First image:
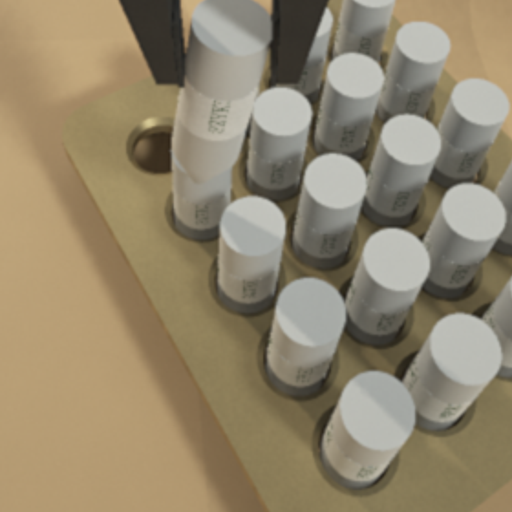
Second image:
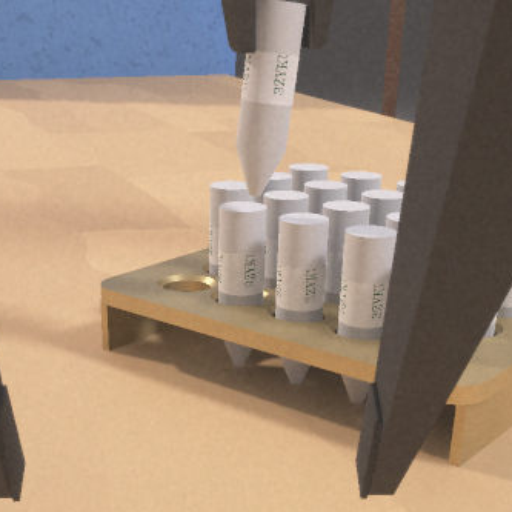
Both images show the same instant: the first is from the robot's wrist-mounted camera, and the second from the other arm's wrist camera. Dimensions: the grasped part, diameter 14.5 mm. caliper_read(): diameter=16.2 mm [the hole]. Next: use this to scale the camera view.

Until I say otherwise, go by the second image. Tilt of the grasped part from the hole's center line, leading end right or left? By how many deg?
6° left
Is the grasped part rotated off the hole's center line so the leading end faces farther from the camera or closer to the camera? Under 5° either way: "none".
none
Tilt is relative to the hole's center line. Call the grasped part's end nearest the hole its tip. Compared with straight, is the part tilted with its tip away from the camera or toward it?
It's tilted with its tip toward the camera.
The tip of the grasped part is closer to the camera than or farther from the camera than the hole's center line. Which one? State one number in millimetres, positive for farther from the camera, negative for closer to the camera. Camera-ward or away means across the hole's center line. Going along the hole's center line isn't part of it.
-25
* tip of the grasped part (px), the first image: (198, 177)
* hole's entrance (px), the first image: (161, 145)
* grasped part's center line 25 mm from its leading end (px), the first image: (213, 112)
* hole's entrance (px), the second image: (187, 282)
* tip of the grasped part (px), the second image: (254, 195)
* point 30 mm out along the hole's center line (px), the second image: (186, 190)
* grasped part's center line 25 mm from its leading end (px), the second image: (266, 104)
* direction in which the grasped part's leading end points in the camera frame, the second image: [-0.12, 0.90, 0.41]
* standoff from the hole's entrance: 34 mm
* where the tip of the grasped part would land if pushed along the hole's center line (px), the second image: (251, 306)
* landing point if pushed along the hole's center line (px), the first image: (198, 245)
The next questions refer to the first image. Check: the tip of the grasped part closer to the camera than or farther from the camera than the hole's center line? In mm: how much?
31 mm closer
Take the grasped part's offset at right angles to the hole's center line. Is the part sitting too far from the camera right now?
No
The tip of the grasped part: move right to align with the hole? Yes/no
no
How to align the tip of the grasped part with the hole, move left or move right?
left
